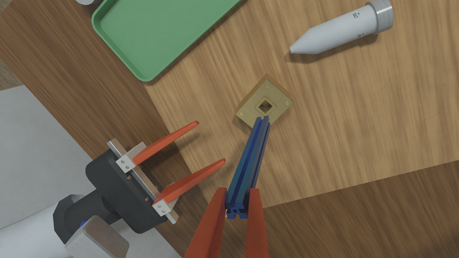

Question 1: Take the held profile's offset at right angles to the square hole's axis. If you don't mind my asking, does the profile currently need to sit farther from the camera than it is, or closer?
farther
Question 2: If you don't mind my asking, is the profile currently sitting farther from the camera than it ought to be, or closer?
closer
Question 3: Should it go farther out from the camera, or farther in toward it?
Farther out from the camera, 7 mm.
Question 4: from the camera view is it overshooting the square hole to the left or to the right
to the left
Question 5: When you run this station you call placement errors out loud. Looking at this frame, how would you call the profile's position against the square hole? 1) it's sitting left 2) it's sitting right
1
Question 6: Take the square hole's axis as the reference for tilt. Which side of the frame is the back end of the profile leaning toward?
Left
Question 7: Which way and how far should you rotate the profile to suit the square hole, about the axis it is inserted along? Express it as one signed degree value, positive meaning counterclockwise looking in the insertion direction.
+36°
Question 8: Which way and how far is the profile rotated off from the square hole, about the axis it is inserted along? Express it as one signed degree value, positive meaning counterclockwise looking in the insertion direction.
-36°
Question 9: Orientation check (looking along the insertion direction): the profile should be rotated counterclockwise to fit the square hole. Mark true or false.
True
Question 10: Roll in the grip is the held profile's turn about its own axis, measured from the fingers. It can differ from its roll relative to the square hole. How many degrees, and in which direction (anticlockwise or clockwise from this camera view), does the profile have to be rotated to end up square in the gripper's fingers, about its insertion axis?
12°, clockwise
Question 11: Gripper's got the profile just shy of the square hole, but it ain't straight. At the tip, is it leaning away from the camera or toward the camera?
Toward
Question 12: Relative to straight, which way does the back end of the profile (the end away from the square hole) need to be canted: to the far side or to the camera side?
Camera side
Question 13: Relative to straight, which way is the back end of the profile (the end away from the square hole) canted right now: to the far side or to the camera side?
Far side
